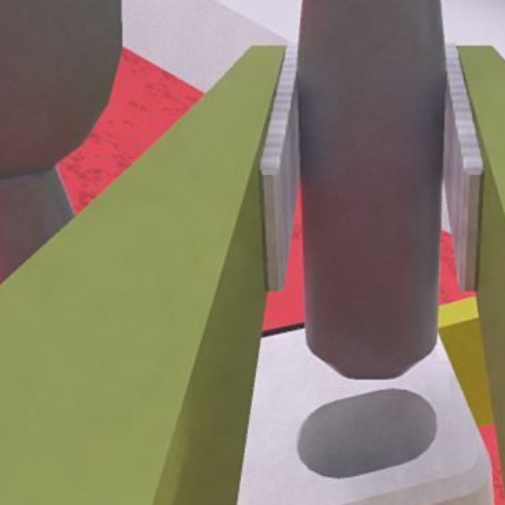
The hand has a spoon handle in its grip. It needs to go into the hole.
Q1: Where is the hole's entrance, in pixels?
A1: (367, 430)
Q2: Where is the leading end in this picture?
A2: (371, 360)
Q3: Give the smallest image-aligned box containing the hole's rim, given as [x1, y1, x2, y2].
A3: [296, 388, 437, 478]
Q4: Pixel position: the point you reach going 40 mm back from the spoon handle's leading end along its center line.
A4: (371, 62)
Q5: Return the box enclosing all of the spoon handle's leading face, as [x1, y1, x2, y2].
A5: [332, 342, 410, 379]
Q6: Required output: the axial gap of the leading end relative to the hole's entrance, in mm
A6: 10.2 mm
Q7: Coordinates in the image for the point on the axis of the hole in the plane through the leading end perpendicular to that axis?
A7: (358, 366)
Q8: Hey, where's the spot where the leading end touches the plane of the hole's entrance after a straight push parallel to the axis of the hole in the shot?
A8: (379, 424)
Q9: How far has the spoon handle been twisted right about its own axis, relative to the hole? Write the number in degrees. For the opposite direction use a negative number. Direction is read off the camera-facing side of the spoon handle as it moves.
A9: -11.9
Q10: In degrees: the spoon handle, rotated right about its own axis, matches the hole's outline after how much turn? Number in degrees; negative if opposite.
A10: 11.9
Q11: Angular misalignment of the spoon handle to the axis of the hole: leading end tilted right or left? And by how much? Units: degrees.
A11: Left, 5.9°
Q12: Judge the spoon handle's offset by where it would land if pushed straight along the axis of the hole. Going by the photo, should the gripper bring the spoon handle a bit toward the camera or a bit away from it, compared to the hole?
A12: A bit toward the camera, 0.7 mm.
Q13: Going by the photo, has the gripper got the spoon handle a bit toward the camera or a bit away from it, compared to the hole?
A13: A bit away from the camera, 0.7 mm.
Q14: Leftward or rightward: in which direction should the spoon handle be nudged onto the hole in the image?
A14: Leftward
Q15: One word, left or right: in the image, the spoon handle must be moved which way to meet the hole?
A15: left
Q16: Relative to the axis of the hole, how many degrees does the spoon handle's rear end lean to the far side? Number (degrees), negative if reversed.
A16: -1.1
